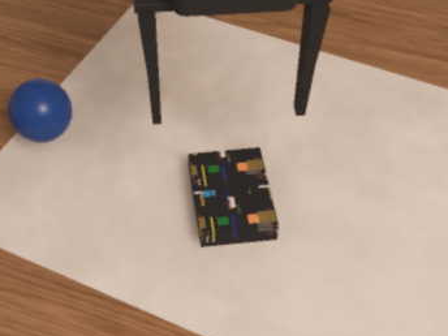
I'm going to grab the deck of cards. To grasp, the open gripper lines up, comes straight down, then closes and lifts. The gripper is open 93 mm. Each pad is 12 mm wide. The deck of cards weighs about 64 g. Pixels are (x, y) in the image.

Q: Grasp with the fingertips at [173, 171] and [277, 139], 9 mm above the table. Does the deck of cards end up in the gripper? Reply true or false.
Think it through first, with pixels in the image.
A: Way in: clear.
The fingers overlap it by 7 mm from their tips.
They meet a corner or a slope.
That's too steep for friction to hold.
Answer: false
